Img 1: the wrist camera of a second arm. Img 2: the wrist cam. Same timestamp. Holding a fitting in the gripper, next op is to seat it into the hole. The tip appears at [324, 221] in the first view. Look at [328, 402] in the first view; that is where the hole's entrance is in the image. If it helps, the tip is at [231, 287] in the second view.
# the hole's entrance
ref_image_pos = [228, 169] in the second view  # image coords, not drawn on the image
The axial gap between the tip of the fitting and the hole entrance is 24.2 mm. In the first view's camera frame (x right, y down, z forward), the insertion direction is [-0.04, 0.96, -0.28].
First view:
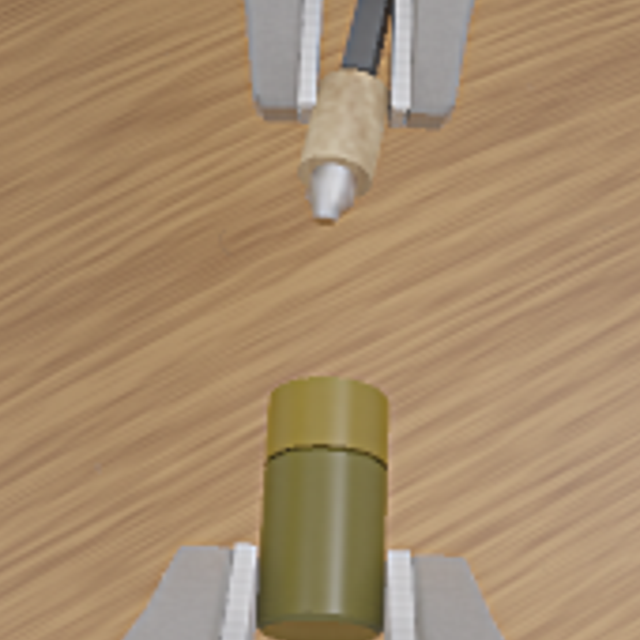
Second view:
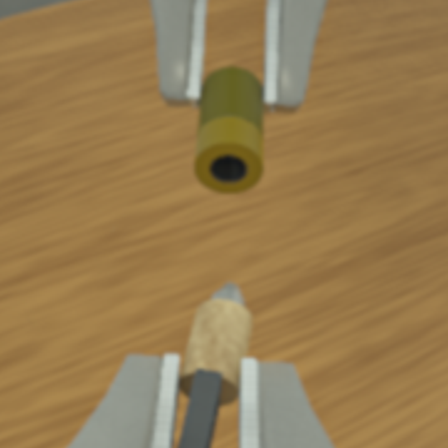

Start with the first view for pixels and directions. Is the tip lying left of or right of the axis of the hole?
Left

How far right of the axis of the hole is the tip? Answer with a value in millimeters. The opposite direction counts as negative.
-1

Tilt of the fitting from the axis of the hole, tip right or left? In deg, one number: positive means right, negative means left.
-8

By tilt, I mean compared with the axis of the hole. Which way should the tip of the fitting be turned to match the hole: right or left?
Right

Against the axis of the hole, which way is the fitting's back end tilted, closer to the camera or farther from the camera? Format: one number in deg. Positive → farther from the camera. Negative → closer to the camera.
-1

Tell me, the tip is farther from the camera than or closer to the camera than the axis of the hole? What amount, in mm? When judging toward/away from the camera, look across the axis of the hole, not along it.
Farther, 3 mm

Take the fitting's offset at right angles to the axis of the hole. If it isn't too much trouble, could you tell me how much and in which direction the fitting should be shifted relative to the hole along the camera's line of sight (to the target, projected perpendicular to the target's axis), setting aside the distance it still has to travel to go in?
3 mm toward the camera
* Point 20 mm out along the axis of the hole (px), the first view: [336, 237]
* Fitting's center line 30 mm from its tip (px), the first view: [369, 31]
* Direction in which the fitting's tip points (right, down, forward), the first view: [-0.18, 0.95, -0.26]
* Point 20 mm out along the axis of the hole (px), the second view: [224, 253]
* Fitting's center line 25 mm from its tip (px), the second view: [200, 423]
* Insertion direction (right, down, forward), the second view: [0.03, -0.83, 0.56]
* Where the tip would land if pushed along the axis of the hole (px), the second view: [235, 182]
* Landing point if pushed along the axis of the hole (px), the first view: [315, 414]

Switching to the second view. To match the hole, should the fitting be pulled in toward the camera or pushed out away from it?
Pulled in

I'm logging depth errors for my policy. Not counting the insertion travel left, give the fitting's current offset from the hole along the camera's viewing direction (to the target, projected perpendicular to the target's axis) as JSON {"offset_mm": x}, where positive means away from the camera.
{"offset_mm": 3}
